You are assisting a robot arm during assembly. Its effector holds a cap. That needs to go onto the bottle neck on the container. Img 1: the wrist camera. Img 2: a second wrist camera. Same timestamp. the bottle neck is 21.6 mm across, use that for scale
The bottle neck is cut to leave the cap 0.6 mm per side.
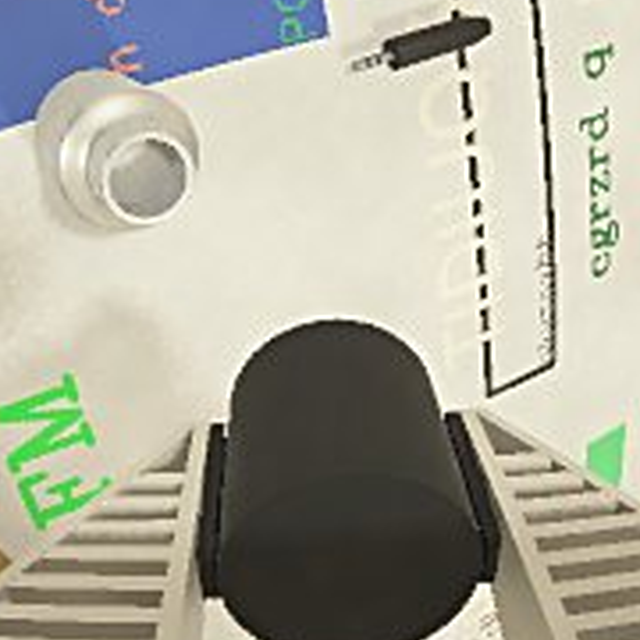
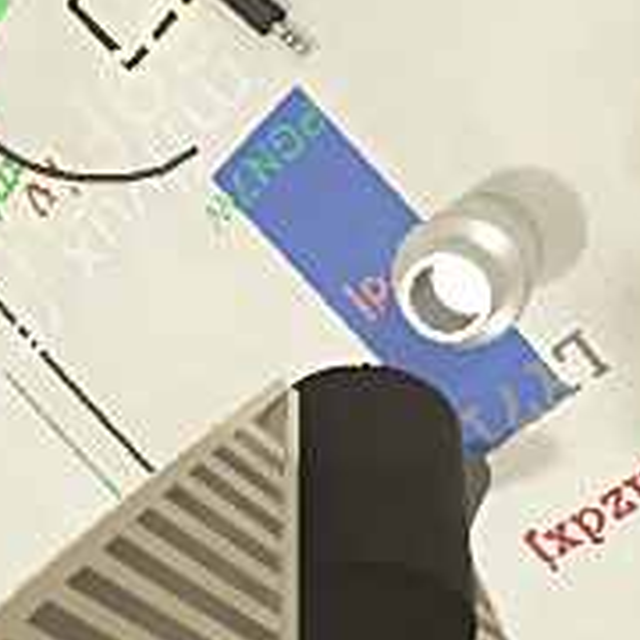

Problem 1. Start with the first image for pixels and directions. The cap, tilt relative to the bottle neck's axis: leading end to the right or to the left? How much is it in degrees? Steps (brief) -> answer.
Leading end at [332, 409]
30 mm back along its center line: [351, 576]
If it were straight, that would be at [466, 547]
The difference has a component of 107.2 px to the left
At about 9.09 px/mm, that's 107.2 / 9.09 = 11.8 mm
Its rear end leans asin(11.8 / 30) = 23° that way, so its leading end points to the right
=> right, 23 deg

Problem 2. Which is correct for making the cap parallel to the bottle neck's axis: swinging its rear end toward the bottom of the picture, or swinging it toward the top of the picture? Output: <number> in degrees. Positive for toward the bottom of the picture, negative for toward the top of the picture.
-2

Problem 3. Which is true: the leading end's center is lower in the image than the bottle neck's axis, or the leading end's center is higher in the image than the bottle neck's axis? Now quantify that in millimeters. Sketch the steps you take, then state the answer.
Leading end at [332, 409], bottle neck at [148, 179]
Gap along the axis ≈ 88.0 mm
Pushed straight on, it lands at [148, 215]
Its miss has a component of 36.6 px toward the bottom of the picture
Scale that way ≈ 4.4 px/mm
Offset = 36.6 / 4.4 = 8.3 mm
=> lower, 8.3 mm
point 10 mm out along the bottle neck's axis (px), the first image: [161, 190]
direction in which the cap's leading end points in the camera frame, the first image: [0.01, -0.41, 0.91]
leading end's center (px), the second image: [362, 440]
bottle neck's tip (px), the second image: [445, 297]
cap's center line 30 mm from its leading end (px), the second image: [356, 633]
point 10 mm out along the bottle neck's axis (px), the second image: [436, 309]
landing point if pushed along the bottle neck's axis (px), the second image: [477, 283]

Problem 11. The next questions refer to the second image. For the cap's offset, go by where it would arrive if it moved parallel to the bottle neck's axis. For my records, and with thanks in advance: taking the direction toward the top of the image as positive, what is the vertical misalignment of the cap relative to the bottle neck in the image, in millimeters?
+3.8 mm

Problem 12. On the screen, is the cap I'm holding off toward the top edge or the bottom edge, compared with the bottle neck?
top
